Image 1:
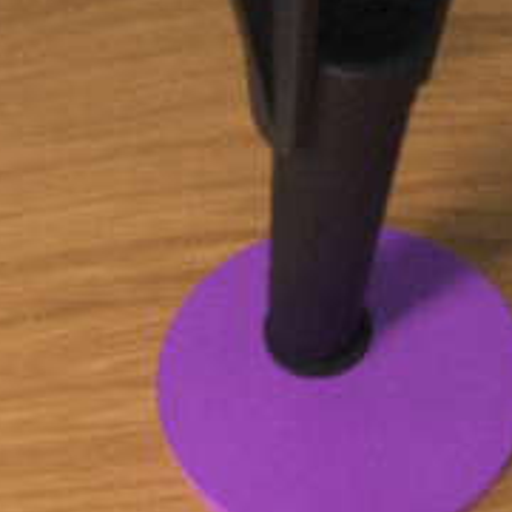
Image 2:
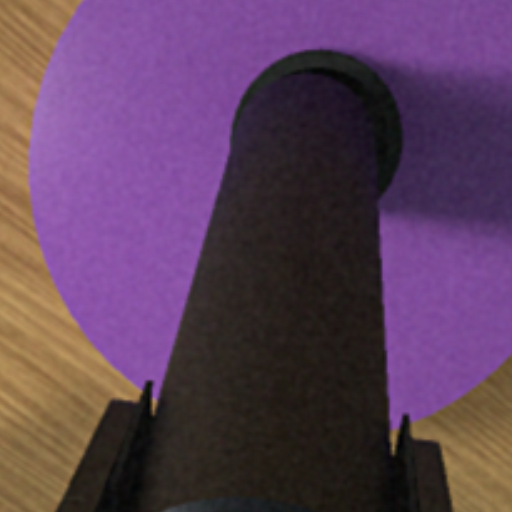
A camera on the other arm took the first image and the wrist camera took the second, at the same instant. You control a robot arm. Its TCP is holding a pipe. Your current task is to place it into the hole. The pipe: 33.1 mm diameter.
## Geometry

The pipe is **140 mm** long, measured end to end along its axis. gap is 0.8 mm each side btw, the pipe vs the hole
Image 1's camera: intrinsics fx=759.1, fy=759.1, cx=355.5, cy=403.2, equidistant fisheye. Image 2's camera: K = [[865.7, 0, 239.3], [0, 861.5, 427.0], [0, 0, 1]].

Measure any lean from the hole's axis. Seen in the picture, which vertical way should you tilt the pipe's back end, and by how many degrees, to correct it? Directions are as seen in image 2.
Up, 10°
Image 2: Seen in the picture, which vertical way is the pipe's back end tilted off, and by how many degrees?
Down, 10°
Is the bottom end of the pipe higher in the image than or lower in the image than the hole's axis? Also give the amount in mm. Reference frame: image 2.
0.4 mm higher
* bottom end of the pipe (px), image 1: [311, 323]
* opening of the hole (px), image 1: [317, 325]
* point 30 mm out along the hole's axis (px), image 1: [313, 274]
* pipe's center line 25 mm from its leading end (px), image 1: [316, 289]
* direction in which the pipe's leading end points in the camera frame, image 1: [-0.12, 0.38, 0.92]
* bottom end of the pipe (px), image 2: [304, 145]
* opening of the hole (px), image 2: [315, 144]
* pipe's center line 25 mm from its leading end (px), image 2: [299, 189]
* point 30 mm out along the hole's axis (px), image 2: [312, 172]
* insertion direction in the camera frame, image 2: [0.10, -0.48, 0.87]
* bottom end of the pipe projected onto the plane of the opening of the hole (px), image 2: [304, 142]
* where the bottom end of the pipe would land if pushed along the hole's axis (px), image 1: [312, 328]
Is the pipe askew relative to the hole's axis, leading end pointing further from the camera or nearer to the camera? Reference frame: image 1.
further
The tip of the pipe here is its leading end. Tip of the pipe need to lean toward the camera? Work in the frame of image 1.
Yes
